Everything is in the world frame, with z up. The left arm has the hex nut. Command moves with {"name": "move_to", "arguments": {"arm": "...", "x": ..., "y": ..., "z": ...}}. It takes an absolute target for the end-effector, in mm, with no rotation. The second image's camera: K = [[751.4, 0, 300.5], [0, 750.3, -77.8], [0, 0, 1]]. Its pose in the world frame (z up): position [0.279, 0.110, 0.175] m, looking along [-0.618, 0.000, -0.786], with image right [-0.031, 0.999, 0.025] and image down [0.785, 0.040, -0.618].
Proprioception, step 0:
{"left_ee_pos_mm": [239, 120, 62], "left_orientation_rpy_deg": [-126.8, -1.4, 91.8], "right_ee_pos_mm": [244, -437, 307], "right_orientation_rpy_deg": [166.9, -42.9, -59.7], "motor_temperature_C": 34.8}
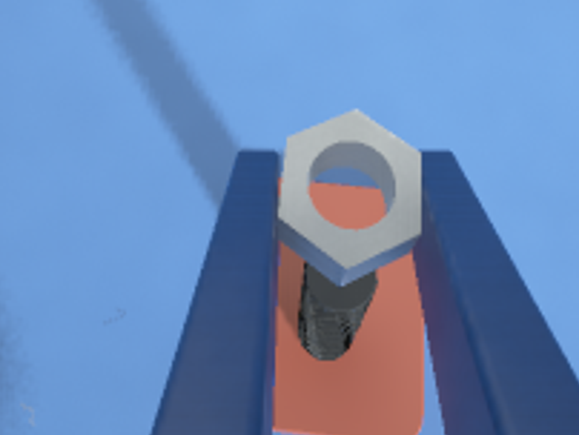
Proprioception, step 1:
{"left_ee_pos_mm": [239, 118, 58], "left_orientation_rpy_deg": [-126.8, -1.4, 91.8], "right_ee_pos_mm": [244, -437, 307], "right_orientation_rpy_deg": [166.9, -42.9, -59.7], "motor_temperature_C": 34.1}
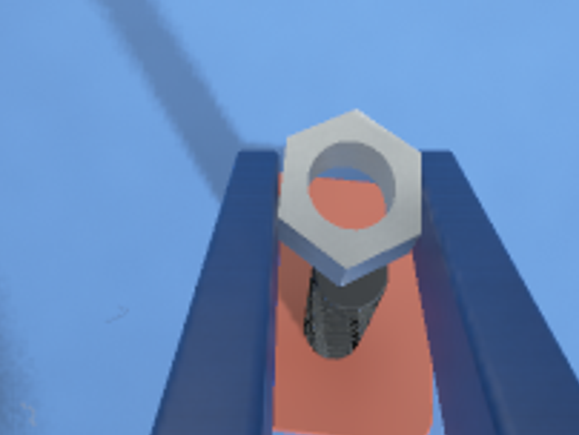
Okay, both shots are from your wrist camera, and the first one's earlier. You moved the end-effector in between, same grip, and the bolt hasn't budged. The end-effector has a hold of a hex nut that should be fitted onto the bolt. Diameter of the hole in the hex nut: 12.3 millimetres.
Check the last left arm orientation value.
[-126.8, -1.4, 91.8]

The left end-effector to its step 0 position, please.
{"name": "move_to", "arguments": {"arm": "left", "x": 239, "y": 120, "z": 62}}
